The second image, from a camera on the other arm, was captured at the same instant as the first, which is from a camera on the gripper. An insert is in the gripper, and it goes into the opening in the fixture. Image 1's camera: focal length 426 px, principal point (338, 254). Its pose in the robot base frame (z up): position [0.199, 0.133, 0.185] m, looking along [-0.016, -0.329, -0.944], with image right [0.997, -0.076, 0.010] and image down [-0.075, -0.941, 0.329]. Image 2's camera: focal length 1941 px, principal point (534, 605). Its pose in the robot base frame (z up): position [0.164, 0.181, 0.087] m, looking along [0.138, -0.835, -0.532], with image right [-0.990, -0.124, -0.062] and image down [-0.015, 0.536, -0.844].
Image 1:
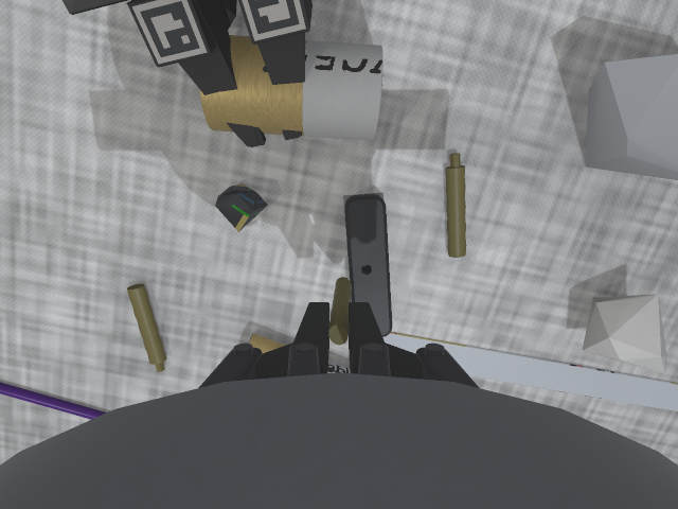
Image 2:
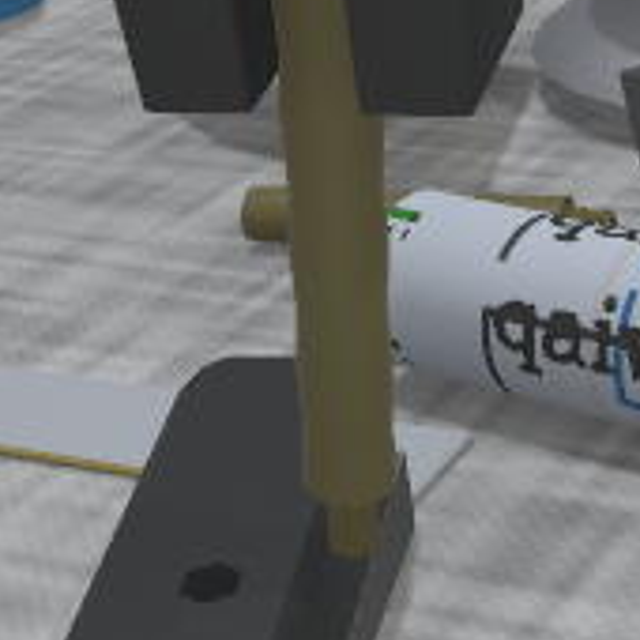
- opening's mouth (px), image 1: (366, 269)
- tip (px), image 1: (344, 280)
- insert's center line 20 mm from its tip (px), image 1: (341, 301)
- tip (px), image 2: (354, 544)
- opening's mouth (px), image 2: (210, 582)
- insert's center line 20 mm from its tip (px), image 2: (341, 291)
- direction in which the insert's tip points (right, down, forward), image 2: [0.00, 0.84, 0.54]
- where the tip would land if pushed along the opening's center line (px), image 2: (355, 548)
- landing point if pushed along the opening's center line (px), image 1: (344, 280)
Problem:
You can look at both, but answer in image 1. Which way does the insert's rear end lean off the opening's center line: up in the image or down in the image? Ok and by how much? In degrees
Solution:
down, 8°
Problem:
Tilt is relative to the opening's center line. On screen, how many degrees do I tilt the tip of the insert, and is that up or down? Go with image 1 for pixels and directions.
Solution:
8°, down
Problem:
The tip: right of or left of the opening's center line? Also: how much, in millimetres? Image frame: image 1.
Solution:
left, 9.6 mm
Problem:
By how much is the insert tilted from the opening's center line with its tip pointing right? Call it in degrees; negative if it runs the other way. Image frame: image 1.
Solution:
3
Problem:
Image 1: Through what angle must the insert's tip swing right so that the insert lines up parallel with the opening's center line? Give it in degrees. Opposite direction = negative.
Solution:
-3
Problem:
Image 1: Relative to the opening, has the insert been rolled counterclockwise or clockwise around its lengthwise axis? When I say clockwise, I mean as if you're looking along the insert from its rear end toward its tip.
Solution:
counterclockwise
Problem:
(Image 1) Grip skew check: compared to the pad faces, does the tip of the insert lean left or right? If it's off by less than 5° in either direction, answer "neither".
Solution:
neither
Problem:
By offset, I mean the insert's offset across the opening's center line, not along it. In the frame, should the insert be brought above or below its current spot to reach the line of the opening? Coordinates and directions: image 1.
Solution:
Above
